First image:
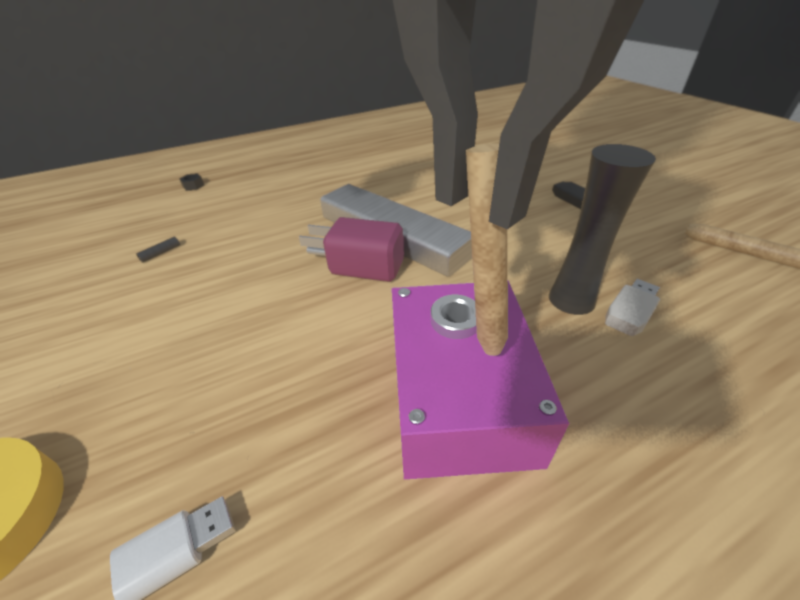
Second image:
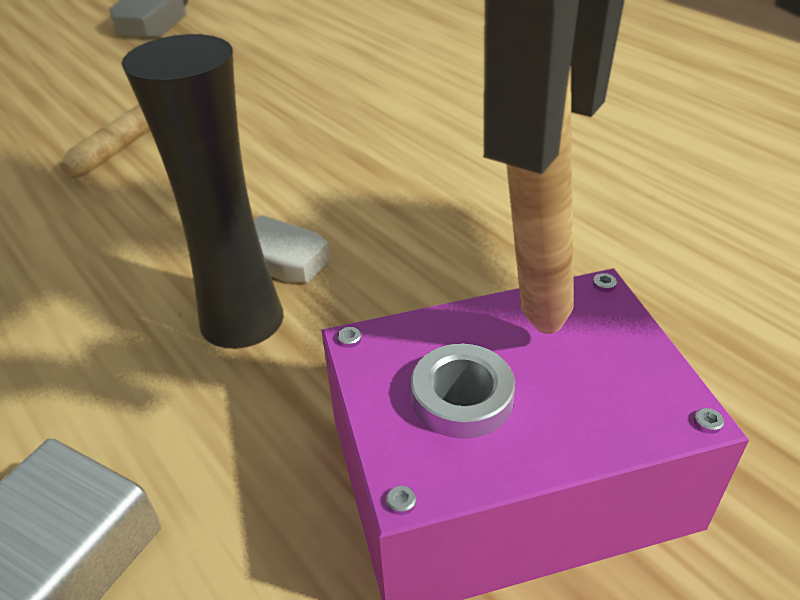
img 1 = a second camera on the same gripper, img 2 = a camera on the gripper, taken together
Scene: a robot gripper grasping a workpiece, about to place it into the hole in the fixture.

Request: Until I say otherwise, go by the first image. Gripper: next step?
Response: Tilt the workpiece's back end 9° to the right and 9° nearer to the camera, pivoting on its lower end. Shift the workpiece 1.54 cm to the left and 1.87 cm further from the camera. Then slide it straight in.
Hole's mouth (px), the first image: (456, 310)
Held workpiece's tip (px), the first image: (492, 350)
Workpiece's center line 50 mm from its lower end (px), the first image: (488, 217)
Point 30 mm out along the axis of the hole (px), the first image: (462, 249)
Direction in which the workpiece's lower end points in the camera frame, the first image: [0.15, 0.85, 0.51]
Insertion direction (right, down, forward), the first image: [0.03, 0.74, 0.67]
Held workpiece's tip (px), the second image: (548, 322)
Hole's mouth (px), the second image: (462, 379)
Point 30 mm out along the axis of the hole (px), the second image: (467, 262)
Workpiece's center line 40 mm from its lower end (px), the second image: (540, 183)
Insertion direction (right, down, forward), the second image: [0.03, 0.74, 0.67]
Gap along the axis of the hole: 0.08 cm
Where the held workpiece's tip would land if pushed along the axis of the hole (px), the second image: (547, 325)
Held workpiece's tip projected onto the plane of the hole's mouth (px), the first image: (492, 351)
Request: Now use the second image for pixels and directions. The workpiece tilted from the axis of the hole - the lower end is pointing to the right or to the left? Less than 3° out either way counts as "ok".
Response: Right
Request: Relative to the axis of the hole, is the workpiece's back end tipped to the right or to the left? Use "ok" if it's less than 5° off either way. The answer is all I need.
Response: Left
